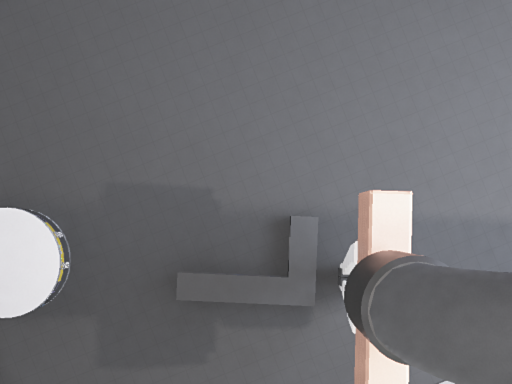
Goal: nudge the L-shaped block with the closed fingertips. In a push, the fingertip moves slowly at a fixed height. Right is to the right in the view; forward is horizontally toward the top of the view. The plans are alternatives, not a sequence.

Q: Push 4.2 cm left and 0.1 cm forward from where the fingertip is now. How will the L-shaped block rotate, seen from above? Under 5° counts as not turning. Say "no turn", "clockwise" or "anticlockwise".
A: no turn

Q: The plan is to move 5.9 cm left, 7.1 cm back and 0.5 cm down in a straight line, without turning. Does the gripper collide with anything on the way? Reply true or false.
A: true

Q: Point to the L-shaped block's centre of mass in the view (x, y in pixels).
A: (263, 275)

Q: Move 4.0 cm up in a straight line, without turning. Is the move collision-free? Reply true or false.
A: true

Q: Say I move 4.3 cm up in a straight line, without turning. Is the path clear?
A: Yes.

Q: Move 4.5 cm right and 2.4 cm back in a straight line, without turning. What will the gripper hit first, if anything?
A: Nothing

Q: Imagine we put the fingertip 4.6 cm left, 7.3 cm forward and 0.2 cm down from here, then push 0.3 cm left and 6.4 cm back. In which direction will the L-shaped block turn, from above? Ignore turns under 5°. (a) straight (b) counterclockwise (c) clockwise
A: c

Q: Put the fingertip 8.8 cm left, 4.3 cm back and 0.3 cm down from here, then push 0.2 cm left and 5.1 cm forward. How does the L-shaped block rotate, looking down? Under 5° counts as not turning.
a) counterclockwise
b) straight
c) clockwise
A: c

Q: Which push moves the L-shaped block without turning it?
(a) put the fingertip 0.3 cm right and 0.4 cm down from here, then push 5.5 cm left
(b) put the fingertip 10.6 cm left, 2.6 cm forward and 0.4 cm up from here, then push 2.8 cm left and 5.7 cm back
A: (a)

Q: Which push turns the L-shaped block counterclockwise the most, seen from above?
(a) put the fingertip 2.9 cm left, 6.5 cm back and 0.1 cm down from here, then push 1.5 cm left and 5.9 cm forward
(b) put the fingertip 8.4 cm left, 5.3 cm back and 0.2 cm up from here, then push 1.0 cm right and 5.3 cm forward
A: (a)

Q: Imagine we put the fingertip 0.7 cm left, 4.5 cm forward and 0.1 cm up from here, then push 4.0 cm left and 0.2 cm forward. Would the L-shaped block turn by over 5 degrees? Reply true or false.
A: true

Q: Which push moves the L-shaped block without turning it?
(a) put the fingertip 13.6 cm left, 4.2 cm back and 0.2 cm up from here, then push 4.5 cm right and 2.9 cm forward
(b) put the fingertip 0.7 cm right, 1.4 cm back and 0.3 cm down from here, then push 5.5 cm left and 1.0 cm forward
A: (b)
